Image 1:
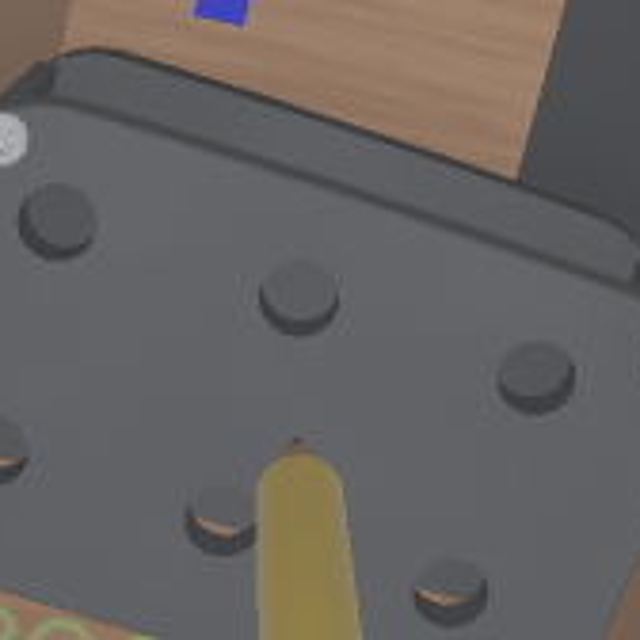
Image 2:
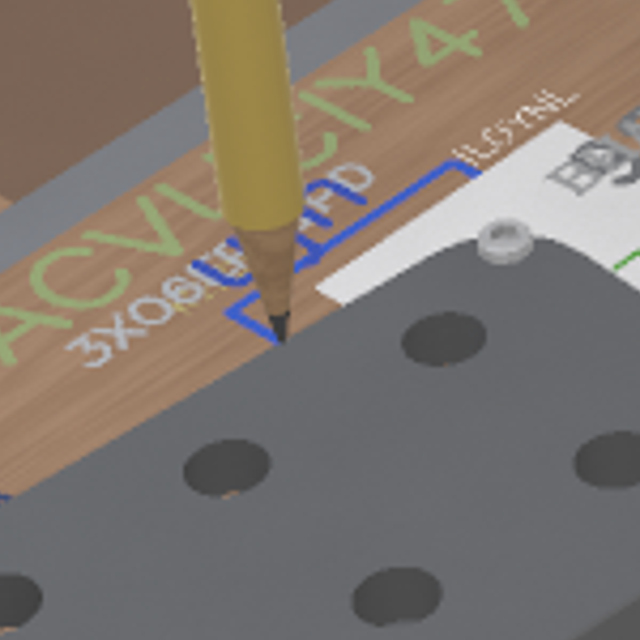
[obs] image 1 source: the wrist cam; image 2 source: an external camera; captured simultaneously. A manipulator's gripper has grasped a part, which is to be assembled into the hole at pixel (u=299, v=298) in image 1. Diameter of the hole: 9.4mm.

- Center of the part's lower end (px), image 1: [295, 441]
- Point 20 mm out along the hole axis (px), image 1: [294, 346]
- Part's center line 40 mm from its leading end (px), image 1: [306, 584]
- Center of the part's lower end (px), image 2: [282, 341]
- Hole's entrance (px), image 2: [226, 467]
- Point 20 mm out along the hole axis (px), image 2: [198, 321]
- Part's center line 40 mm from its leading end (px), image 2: [236, 12]
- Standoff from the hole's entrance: 20.7 mm
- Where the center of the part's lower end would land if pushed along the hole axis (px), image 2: [309, 494]
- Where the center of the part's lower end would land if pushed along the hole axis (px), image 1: [301, 384]
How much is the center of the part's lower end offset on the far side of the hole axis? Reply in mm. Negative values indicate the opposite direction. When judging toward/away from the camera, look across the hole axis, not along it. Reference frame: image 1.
10.5
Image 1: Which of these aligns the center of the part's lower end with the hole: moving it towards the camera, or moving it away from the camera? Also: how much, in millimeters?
Towards, 10.5 mm
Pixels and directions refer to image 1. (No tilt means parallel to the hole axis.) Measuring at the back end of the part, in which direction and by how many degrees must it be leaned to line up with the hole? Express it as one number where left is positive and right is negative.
+3°
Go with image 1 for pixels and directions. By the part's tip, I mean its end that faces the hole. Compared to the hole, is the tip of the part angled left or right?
Left.
